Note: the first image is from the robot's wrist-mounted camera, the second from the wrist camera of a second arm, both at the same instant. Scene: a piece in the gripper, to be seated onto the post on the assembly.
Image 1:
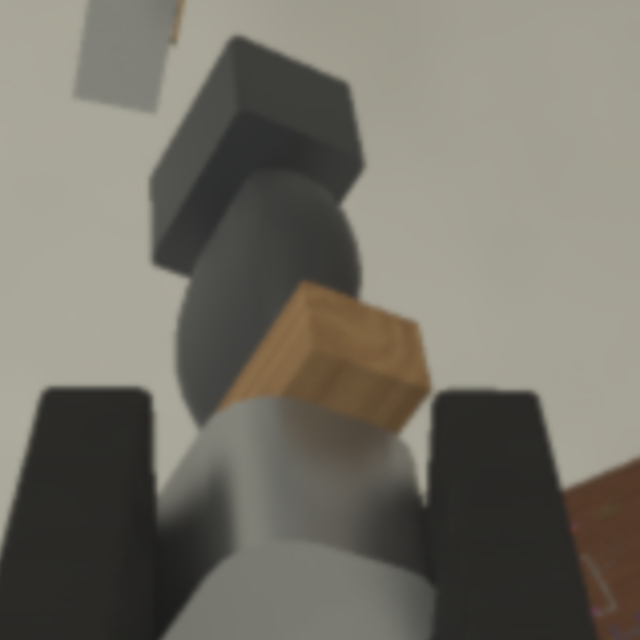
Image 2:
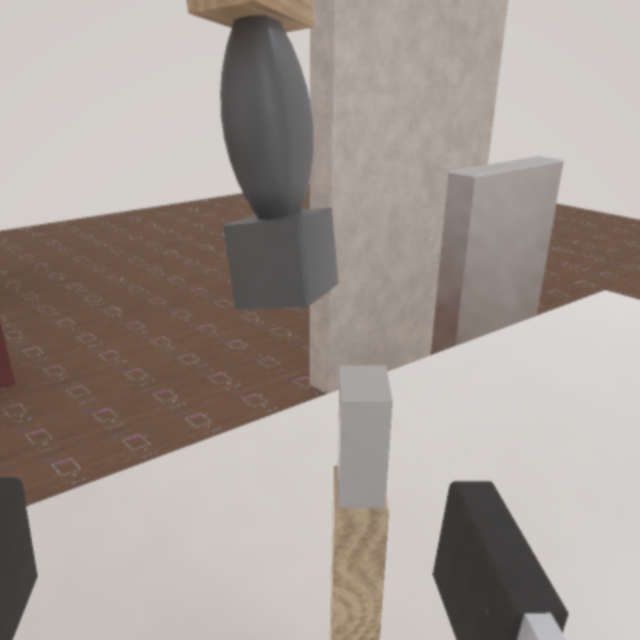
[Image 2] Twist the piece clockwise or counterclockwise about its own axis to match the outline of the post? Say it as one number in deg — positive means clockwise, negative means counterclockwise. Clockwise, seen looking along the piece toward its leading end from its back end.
-16

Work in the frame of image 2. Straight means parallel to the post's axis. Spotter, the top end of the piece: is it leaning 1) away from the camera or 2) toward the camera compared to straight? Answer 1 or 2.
1

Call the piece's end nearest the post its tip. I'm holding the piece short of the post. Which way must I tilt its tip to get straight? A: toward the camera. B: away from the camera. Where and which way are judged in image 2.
B

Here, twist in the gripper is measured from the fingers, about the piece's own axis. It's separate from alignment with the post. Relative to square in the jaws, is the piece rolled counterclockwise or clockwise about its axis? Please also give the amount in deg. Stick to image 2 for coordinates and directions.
27° clockwise

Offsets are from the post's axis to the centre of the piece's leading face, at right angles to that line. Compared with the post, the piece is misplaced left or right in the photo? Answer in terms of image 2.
Left

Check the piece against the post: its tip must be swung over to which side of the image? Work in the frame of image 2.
Left

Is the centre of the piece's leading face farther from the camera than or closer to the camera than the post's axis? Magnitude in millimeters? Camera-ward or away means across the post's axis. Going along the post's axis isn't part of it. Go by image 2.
0 mm
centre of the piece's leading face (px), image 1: (249, 133)
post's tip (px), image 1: (125, 42)
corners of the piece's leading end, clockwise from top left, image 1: (232, 30), (354, 84), (264, 226), (146, 181)
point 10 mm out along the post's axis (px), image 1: (117, 70)
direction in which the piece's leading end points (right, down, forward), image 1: [-0.15, -0.62, 0.77]
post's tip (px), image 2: (364, 382)
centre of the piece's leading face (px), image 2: (289, 296)
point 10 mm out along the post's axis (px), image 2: (366, 341)
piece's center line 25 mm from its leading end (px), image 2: (275, 171)
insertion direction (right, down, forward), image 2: [0.00, 0.86, 0.51]
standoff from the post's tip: 20 mm
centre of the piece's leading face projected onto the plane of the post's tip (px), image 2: (290, 381)
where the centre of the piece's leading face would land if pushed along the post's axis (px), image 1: (253, 72)
